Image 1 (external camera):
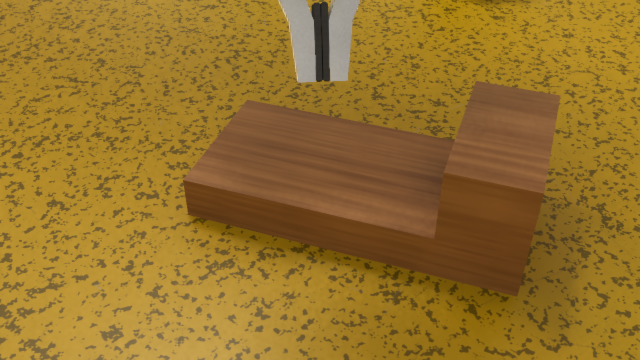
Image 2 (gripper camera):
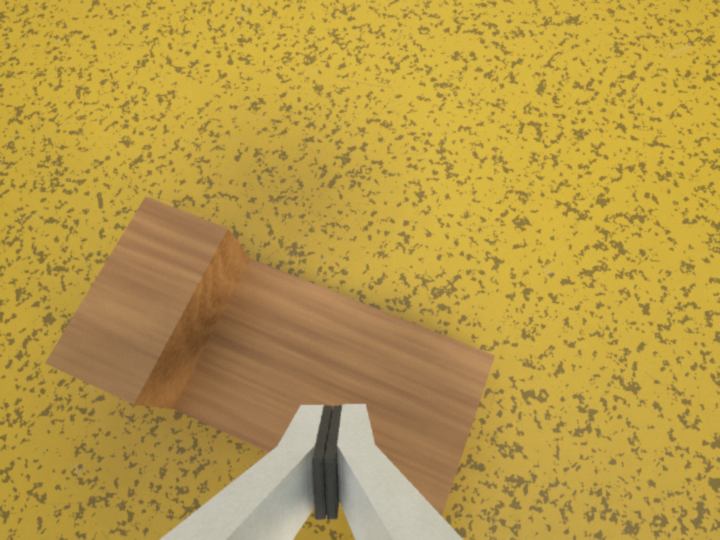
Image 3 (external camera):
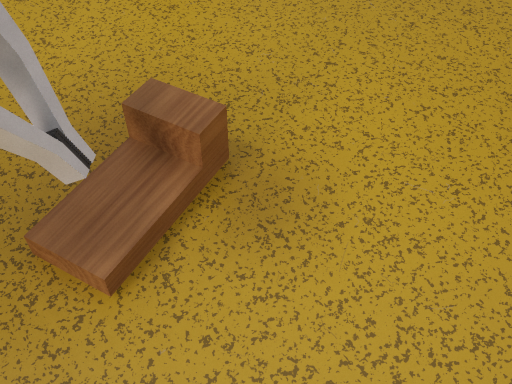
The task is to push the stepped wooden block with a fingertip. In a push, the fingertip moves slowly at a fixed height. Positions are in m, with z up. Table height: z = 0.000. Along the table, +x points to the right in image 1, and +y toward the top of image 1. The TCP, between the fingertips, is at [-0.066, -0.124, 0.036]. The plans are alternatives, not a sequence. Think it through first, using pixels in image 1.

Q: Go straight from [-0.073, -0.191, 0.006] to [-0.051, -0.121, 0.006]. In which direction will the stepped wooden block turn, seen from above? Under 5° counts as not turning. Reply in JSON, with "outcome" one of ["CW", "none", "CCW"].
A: Center of mass: [402, 180]
Path: [296, 311] to [366, 151]
Looking along the push, its line passes 0.016 m left of the center of mass.
Pushing on the left turns it clockwise.
Answer: {"outcome": "CW"}

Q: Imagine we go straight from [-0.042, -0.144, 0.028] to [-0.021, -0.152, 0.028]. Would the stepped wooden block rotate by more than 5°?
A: Center of mass: [402, 180]
Path: [401, 138] to [477, 154]
The line of the push goes through the center of mass.
That leaves almost no lever to turn it.
Answer: No

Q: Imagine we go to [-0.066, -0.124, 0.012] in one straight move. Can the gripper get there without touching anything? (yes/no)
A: Path of the gripper's tip: [321, 80] to [321, 144]
Height above the table: 0.036 m to 0.012 m
After 0.020 m, a finger hits the stepped wooden block at [327, 129].
Answer: no

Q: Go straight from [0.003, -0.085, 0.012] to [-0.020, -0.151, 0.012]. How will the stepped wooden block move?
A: Center of mass: [402, 180]
Path: [505, 81] to [472, 194]
Looking along the push, its line passes 0.022 m left of the center of mass.
Pushing on the left turns it clockwise.
Answer: It slides, and turns clockwise by about 25° (seen from above).

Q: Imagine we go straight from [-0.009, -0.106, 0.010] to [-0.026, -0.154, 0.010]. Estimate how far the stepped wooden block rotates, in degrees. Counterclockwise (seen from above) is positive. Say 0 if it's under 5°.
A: Center of mass: [402, 180]
Path: [483, 118] to [456, 209]
Looking along the push, its line passes 0.018 m left of the center of mass.
Pushing on the left turns it clockwise.
Answer: -28

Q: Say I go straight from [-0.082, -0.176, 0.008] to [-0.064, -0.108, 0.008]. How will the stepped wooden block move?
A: Center of mass: [402, 180]
Path: [265, 266] to [328, 127]
Looking along the push, its line passes 0.031 m left of the center of mass.
Pushing on the left turns it clockwise.
Answer: It slides, and turns clockwise by about 55° (seen from above).
